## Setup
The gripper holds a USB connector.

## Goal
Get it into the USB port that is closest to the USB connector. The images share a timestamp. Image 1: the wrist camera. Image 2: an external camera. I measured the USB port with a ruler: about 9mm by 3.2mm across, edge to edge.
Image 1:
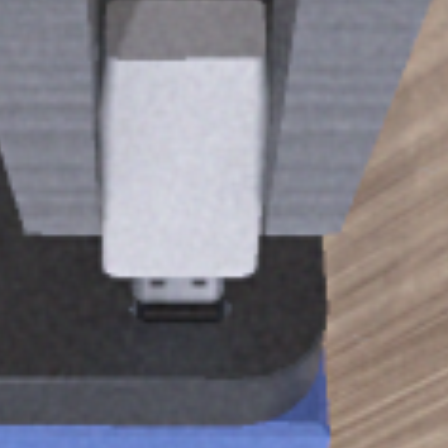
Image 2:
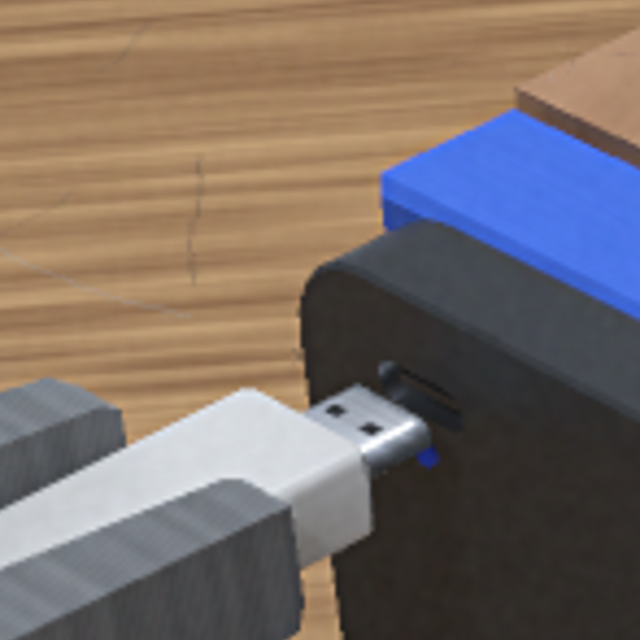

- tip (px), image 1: (177, 291)
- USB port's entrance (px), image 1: (180, 308)
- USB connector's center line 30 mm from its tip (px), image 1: (184, 67)
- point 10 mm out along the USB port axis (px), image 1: (183, 245)
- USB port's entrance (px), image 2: (421, 396)
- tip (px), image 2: (393, 415)
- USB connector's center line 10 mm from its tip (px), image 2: (275, 476)
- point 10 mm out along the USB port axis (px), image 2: (303, 457)
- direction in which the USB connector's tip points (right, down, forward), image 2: [0.66, -0.39, 0.64]
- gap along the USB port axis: 2.6 mm
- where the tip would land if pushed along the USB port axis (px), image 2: (424, 399)
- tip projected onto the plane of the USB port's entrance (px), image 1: (176, 307)

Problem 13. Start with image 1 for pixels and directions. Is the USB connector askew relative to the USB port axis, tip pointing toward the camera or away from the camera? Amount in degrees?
0.0°

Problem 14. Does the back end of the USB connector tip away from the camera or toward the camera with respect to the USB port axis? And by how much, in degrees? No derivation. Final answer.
0.0°
